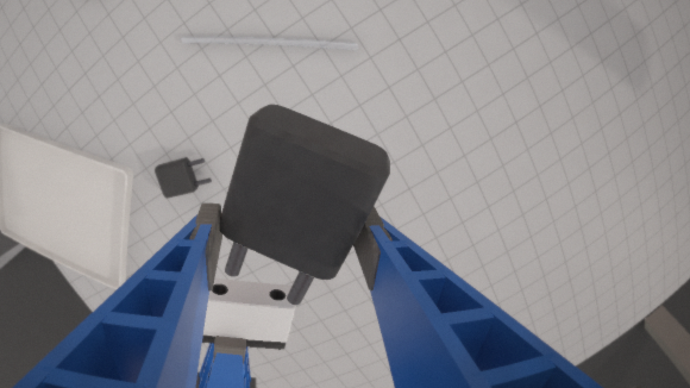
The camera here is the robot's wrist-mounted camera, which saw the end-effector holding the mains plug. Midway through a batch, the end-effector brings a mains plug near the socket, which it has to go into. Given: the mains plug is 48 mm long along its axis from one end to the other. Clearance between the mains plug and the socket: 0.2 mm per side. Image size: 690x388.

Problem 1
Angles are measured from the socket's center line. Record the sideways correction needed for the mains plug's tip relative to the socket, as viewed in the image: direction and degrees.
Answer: Right, 9°
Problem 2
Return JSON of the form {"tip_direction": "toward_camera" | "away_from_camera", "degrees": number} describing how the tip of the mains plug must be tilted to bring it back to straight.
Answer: {"tip_direction": "toward_camera", "degrees": 4}
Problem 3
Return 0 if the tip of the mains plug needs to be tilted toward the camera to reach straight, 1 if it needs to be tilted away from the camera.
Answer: 0
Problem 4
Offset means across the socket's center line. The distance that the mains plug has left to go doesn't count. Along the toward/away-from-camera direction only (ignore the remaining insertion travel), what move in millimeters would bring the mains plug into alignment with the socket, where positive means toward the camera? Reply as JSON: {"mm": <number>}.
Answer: {"mm": -12.3}
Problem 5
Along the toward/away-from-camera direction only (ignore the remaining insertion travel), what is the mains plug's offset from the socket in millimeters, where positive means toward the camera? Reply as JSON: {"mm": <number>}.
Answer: {"mm": 12.3}
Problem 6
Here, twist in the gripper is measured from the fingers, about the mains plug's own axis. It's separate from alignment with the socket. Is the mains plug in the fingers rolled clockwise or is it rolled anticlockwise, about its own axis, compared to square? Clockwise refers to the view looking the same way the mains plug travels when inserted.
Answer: Clockwise
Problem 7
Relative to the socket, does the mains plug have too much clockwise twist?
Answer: Yes.
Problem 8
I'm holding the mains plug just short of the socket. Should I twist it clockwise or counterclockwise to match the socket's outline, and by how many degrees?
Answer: Counterclockwise, 18 degrees.
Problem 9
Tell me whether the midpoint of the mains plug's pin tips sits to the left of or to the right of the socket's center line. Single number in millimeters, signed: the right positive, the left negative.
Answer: +3.8
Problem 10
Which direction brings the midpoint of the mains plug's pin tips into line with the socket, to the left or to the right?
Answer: Left
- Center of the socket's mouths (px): [248, 292]
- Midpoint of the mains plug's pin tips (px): [262, 286]
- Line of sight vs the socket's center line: 47°
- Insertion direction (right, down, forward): [-0.13, 0.92, 0.37]
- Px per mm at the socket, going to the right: 3.1
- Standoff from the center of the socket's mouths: 14.7 mm
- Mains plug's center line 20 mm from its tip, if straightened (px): [272, 228]
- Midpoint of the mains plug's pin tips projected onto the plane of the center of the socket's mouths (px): [256, 321]
